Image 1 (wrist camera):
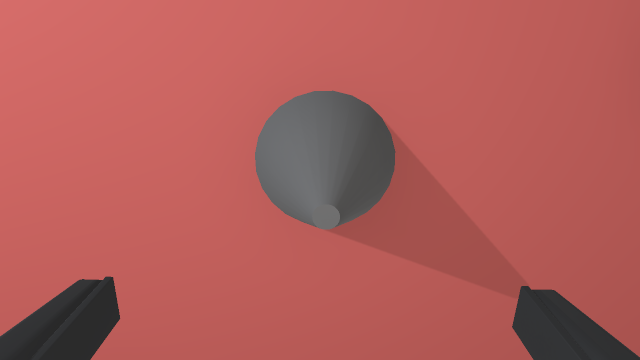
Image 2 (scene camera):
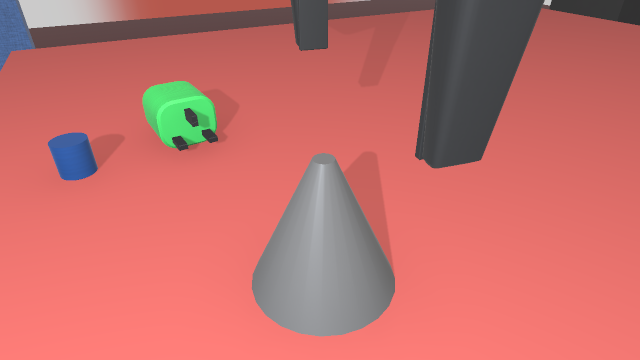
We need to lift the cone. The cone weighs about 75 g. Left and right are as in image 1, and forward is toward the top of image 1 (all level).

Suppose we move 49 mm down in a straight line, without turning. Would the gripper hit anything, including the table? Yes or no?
No
